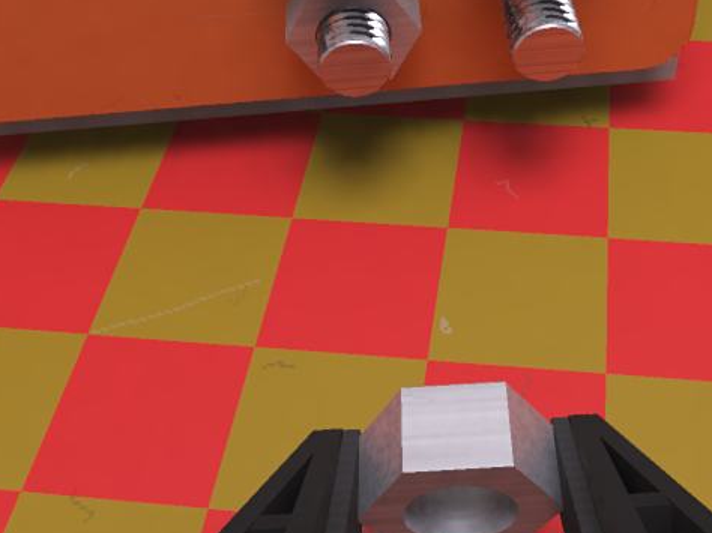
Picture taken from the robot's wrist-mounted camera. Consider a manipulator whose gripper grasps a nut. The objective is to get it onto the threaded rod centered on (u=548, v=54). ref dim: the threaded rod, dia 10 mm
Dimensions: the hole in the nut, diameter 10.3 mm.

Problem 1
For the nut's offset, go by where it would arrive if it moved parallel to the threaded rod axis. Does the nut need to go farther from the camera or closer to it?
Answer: Farther from the camera, by 3.4 mm.

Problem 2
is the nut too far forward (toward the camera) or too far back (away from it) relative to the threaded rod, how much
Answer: too far forward, 3.4 mm

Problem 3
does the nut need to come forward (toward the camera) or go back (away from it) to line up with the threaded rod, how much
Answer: back, 3.4 mm

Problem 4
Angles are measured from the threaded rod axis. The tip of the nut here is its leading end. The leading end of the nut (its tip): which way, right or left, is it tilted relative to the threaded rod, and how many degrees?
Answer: Right, 2°

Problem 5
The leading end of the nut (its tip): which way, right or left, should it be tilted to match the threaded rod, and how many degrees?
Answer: Left, 2°

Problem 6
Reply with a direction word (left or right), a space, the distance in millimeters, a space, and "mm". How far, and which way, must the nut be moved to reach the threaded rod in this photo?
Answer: right 17.1 mm
